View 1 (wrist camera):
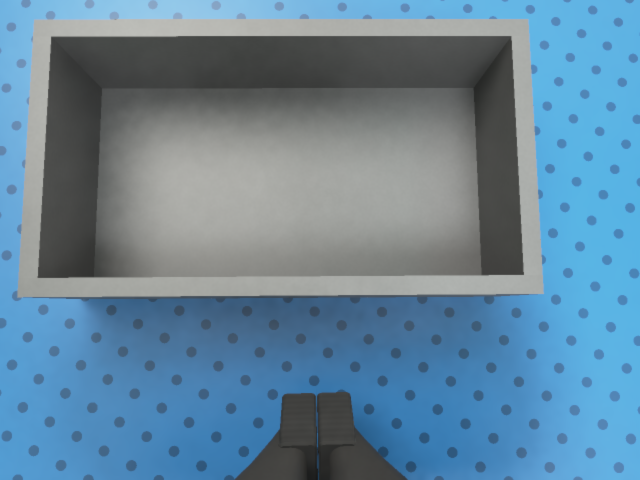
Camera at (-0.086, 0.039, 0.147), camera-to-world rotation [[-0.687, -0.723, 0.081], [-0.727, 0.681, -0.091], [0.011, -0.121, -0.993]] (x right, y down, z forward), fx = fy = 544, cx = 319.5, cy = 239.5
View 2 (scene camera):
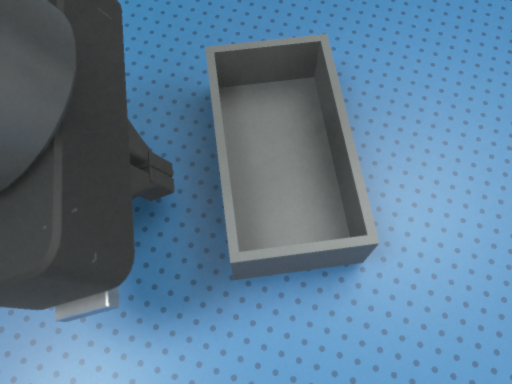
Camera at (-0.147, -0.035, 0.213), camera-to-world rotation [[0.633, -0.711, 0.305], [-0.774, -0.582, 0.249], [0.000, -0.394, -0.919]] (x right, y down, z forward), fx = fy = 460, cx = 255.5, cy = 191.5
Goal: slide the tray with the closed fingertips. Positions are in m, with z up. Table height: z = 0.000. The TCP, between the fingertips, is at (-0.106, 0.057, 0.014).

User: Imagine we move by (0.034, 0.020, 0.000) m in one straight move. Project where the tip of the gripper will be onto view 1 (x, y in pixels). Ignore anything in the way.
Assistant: (159, 371)

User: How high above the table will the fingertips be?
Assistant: 0.014 m

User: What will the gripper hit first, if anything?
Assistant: Nothing

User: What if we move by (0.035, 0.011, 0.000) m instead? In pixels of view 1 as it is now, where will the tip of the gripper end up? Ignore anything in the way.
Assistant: (181, 339)

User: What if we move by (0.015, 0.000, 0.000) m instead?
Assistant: (275, 372)
